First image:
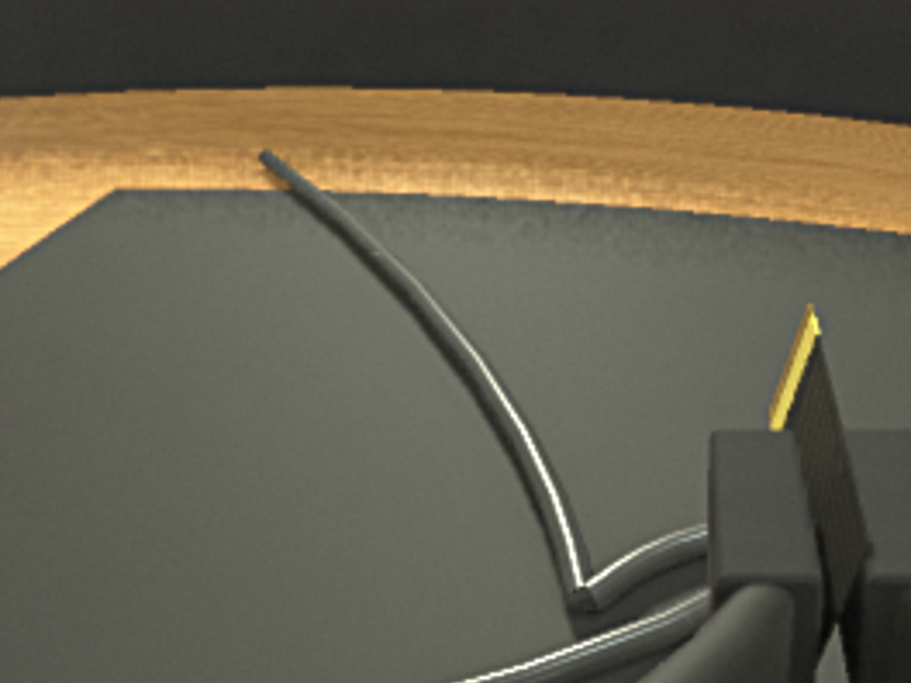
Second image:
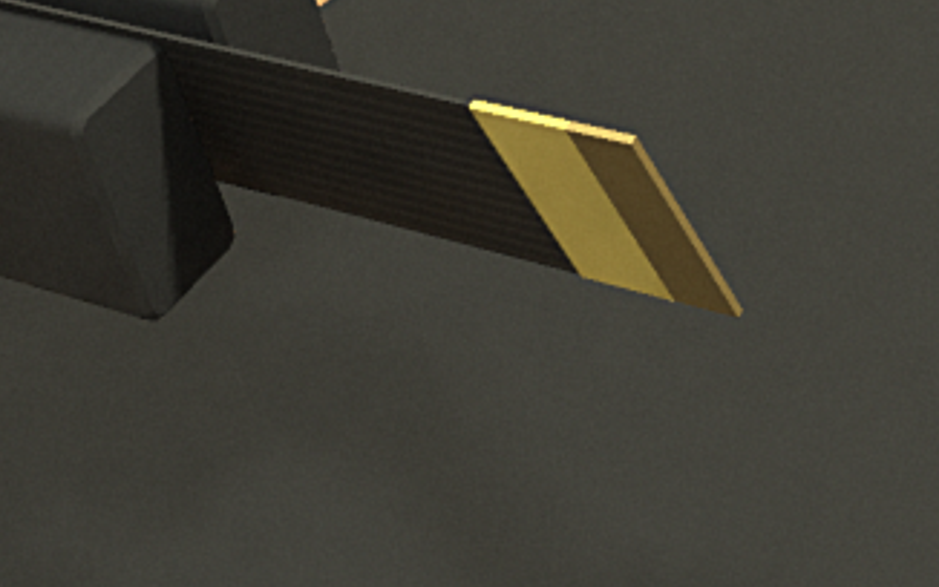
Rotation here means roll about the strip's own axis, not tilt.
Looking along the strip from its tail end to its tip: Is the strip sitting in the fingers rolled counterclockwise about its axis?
no

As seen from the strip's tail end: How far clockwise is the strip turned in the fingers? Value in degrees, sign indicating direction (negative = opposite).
16

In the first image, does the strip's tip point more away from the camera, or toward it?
away
